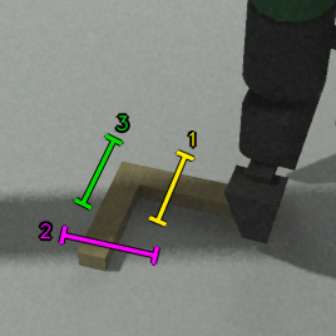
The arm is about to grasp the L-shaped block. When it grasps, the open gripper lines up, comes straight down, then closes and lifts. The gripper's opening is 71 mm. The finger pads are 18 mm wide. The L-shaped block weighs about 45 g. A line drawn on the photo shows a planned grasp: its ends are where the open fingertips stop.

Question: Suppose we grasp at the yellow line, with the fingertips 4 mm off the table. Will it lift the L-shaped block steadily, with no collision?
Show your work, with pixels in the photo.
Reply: Open fingertips: (157, 221) and (185, 155)
Way in: clear.
The fingers overlap it by 9 mm from their tips.
Width at the pads: 19 mm
Once gripped, the pads press on it head-on.
Weight: about 45 g
Center of mass: (160, 204), 18 mm horizontally from the middle of where it's gripped
The pads can hold that.
Answer: Yes.
